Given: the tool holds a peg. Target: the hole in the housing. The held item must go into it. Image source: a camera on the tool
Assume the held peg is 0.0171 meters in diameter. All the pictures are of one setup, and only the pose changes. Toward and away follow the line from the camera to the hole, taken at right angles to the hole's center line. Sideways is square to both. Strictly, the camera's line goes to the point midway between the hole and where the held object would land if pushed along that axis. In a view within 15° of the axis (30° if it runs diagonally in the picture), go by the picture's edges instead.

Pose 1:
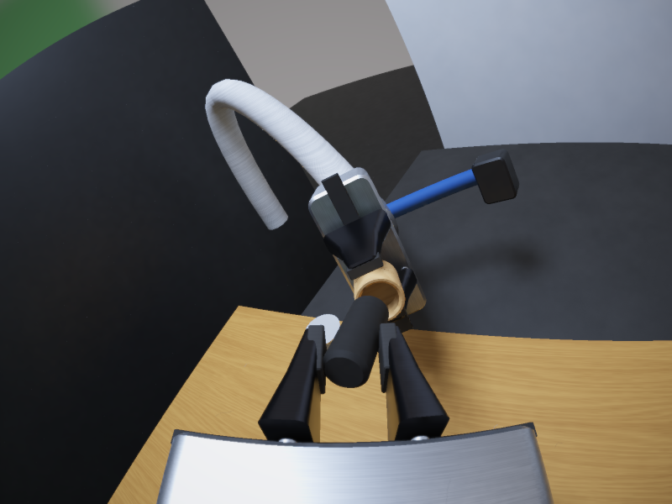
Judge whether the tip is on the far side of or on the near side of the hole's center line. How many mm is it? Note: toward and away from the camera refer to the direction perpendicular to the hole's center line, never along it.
near side, 2 mm
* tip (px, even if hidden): [370, 311]
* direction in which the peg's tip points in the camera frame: [0.30, -0.35, 0.89]
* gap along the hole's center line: 10 mm

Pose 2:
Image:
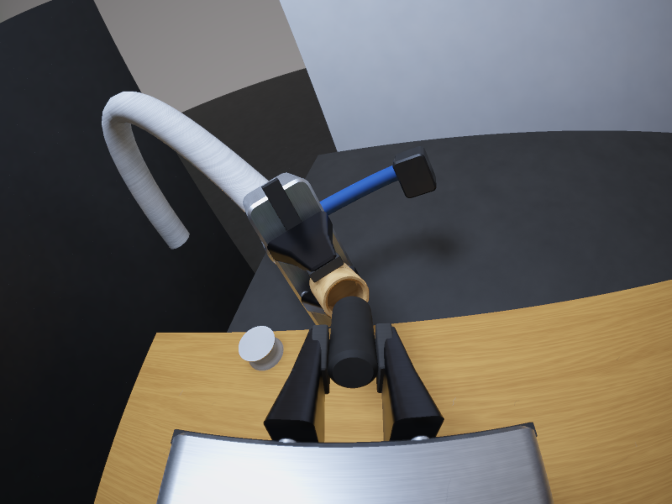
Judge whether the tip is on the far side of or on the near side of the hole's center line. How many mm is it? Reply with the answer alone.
near side, 1 mm
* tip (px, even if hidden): [351, 311]
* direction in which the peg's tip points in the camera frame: [0.03, -0.33, 0.94]
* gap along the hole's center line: 13 mm
